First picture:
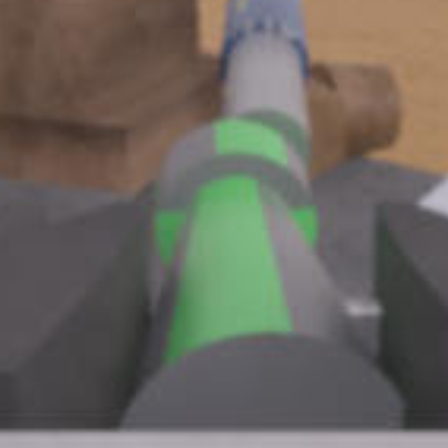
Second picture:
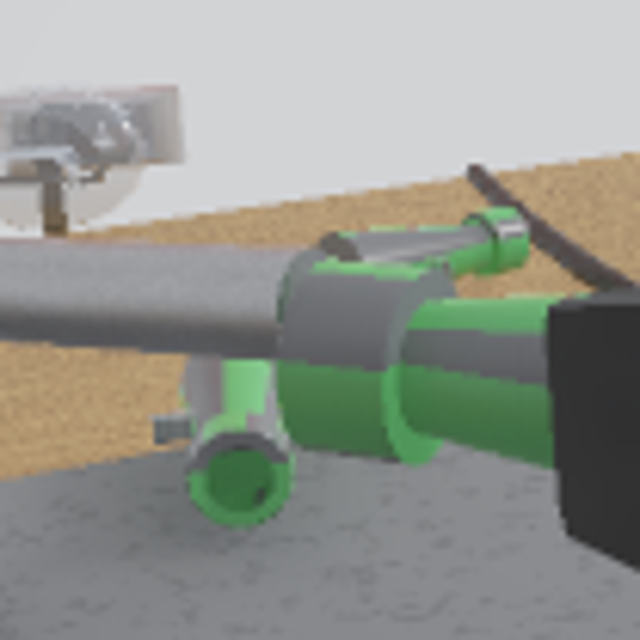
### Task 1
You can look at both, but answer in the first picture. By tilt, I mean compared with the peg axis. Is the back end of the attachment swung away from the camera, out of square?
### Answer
Yes
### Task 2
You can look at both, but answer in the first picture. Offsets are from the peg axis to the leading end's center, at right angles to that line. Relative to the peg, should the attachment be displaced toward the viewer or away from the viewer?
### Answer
Toward the viewer
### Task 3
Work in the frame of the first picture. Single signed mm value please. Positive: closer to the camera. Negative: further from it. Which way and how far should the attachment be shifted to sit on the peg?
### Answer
3.2
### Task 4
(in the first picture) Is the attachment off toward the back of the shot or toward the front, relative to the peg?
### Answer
Toward the back
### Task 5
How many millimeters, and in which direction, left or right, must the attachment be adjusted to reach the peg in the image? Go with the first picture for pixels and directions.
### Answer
3.3 mm, right
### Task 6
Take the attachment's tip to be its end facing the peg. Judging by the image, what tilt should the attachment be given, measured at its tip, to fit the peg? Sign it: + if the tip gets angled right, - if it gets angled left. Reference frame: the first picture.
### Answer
4°
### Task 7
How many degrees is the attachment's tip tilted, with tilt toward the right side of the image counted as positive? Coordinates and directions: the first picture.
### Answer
-4°
